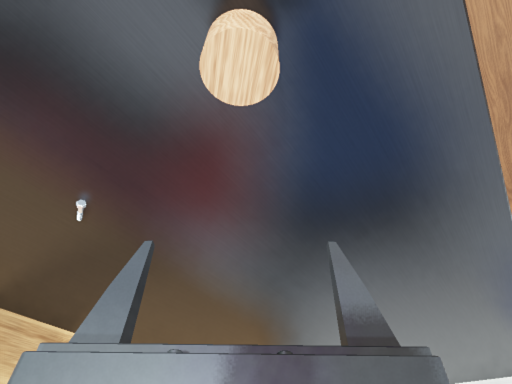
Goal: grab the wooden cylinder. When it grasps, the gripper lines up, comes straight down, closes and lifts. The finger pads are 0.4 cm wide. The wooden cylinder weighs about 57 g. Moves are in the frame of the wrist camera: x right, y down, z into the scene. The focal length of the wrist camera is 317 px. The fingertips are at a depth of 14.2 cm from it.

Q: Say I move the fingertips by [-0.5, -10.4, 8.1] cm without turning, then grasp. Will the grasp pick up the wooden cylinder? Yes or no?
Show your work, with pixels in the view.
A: Open fingertips: [183, 77] and [293, 76]
Their height above the table: 4.3 cm
Way in: clear.
Between the pads: nothing. They close 0.5 cm short of it.
Answer: No

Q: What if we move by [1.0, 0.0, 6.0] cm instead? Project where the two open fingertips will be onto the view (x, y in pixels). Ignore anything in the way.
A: [199, 227] and [321, 228]

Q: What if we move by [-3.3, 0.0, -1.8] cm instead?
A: [54, 250] and [252, 251]
